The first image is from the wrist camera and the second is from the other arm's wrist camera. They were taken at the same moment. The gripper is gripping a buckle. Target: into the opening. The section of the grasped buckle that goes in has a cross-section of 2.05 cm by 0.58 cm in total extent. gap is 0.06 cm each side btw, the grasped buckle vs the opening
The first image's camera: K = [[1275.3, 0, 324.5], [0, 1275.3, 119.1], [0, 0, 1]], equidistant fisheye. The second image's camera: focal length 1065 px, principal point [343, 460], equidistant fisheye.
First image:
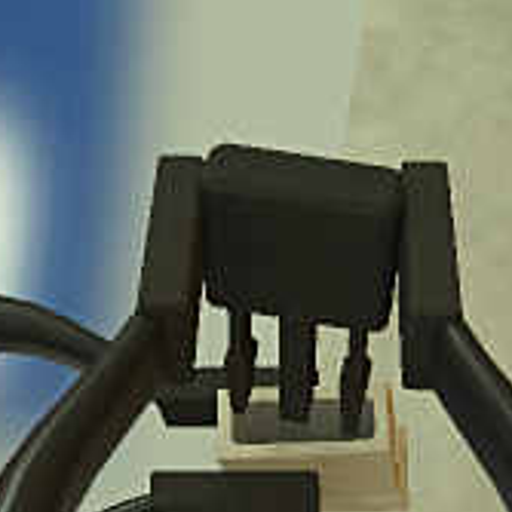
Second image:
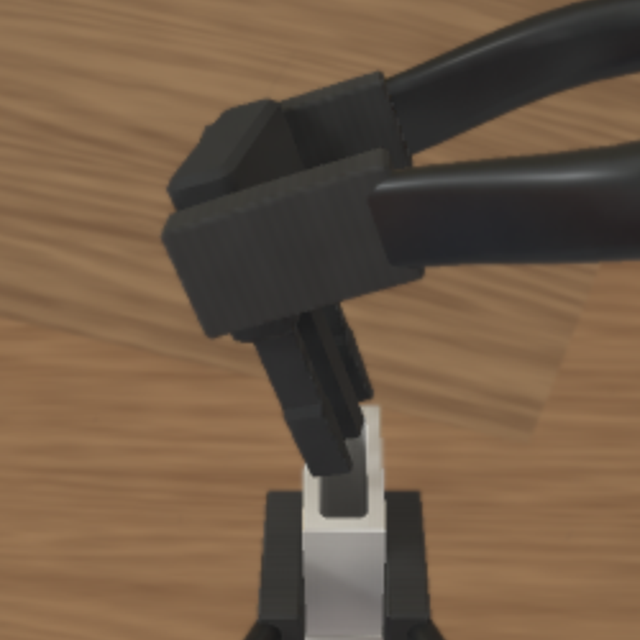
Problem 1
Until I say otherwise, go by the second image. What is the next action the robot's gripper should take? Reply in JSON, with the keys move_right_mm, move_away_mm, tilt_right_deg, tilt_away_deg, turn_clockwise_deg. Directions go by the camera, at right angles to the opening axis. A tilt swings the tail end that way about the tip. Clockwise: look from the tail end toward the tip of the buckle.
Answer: {"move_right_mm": -0.1, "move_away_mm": 0.1, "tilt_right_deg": 18, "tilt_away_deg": -8, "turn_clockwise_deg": -11}
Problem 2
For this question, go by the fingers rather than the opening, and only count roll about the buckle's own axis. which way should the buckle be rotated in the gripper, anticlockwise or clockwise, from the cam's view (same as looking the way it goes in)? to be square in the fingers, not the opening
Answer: anticlockwise
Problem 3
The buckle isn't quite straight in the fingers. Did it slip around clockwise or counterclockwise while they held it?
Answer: It slipped around clockwise, 11 degrees.
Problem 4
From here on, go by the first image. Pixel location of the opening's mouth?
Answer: [302, 420]
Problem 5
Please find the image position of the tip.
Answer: [297, 408]
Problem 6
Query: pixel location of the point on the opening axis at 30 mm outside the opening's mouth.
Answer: [275, 347]
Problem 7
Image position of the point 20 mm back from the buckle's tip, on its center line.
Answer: [299, 318]
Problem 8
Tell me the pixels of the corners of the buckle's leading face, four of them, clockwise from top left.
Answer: [240, 382], [362, 403], [355, 434], [230, 412]
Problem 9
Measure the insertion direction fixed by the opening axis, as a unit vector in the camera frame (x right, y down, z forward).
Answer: [0.10, 0.53, 0.84]
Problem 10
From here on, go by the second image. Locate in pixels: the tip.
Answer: [344, 433]
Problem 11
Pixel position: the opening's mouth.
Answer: [343, 463]
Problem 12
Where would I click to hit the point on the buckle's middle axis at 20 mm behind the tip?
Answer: [296, 314]
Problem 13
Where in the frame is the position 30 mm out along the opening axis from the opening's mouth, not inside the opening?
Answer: [343, 293]
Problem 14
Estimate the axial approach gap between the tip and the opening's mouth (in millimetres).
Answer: 6
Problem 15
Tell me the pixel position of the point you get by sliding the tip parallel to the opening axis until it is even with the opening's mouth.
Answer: [344, 463]
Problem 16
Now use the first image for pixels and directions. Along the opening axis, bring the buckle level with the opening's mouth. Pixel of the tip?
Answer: [301, 421]
